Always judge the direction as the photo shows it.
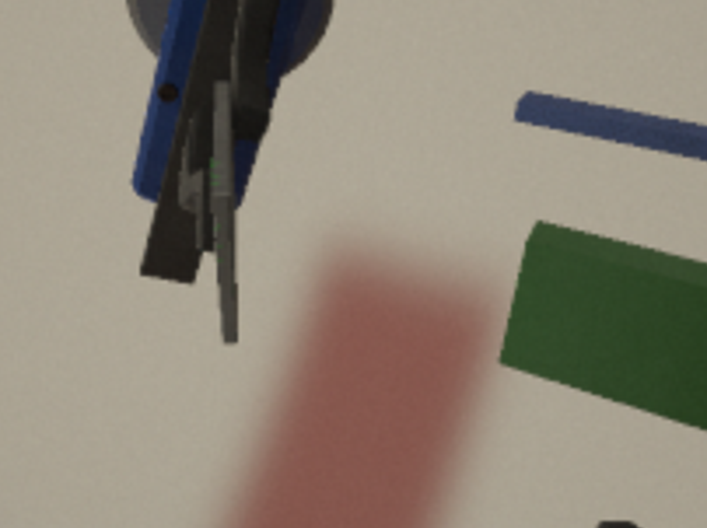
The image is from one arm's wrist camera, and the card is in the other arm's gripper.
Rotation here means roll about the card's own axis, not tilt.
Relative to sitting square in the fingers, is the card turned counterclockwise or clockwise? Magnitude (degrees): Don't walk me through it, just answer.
17° counterclockwise
